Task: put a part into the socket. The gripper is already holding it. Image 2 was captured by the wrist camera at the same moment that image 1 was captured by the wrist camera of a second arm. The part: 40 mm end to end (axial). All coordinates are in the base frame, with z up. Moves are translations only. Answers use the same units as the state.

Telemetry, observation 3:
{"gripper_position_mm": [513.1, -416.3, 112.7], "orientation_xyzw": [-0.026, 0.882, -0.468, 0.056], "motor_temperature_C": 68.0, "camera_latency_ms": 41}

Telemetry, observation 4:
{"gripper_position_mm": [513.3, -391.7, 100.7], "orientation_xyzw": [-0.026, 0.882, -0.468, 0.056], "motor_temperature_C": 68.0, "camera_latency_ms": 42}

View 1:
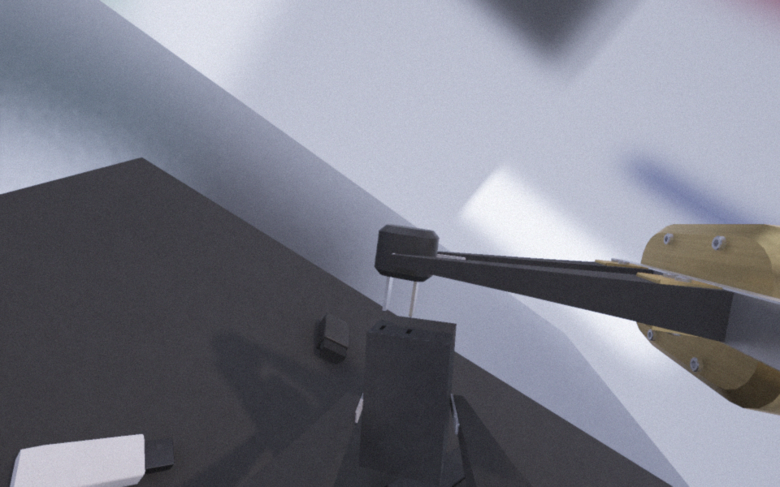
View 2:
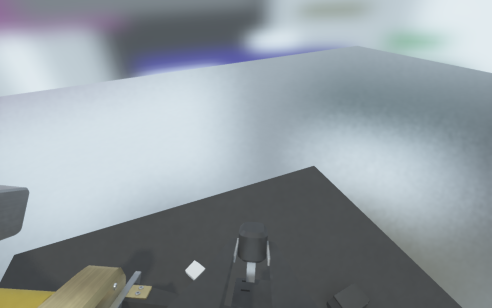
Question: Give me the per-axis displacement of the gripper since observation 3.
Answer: [0.2, 24.6, -12.0]
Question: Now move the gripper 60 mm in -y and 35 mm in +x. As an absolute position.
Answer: [548.3, -451.7, 100.7]
